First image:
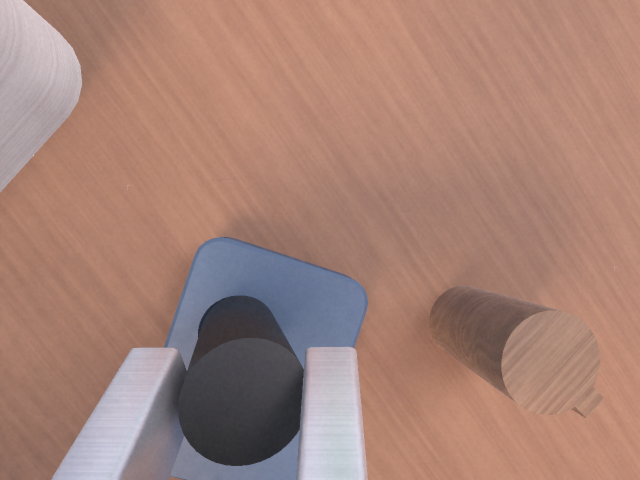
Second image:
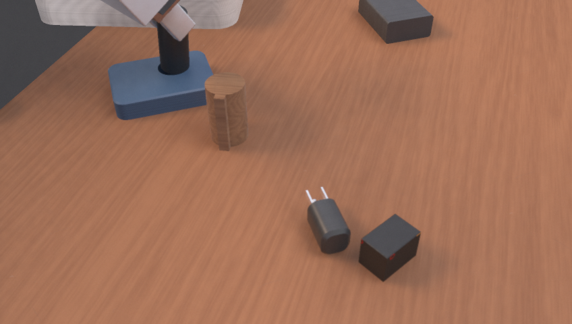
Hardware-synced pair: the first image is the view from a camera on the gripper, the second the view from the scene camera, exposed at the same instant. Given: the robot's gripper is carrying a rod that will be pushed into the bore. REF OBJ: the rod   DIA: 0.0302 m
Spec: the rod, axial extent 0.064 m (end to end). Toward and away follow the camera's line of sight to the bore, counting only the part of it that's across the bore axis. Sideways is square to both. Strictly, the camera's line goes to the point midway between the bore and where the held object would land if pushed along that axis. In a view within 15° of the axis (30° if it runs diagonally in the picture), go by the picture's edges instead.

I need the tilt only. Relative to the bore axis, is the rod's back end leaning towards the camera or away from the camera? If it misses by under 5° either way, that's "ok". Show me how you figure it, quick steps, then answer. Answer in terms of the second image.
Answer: If it were straight, the rod would be seen about 59° from end-on
It's seen about 51° from end-on
Its back end leans 59 - 51 = 8° towards the camera, so its tip points away from the camera
Answer: Towards
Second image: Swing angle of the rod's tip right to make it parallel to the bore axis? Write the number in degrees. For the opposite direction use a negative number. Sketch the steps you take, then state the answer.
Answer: Tip at (175,64)
30 mm back along its center line: (173,41)
If it were straight, that would be at (171,39)
The difference has a component of 2.1 px right
At about 1.0 px/mm, that's 2.1 / 1.0 = 2.1 mm
Its back end leans asin(2.1 / 30) = 4° that way, so its tip points left
Answer: +4
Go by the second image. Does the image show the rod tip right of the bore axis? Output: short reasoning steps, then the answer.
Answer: Tip at (175,64), bore at (173,66)
Gap along the axis ≈ 2.5 mm
Pushed straight in, it lands at (175,66)
Its miss has a component of 1.9 px right
Scale that way ≈ 0.97 px/mm
Offset = 1.9 / 0.97 = 2.0 mm
Answer: Yes
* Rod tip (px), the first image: (239,331)
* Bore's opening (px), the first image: (237,334)
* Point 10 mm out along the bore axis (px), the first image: (234,341)
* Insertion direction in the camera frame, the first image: [-0.09, -0.03, 1.00]
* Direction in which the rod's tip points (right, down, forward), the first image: [-0.25, -0.02, 0.97]
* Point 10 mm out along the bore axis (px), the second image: (172,58)
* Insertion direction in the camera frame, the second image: [0.01, 0.75, 0.66]
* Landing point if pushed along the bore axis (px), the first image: (240,330)
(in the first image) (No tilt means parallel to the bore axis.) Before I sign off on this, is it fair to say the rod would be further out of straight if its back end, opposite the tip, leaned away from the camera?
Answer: No
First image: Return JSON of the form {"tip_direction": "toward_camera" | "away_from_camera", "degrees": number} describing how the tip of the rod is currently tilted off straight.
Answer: {"tip_direction": "away_from_camera", "degrees": 4}
